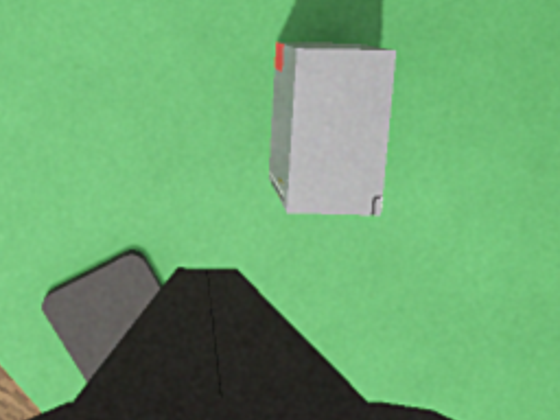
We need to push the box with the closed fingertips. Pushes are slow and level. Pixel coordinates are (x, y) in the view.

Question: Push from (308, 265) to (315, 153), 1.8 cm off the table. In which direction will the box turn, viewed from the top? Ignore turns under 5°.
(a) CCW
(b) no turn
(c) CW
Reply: b
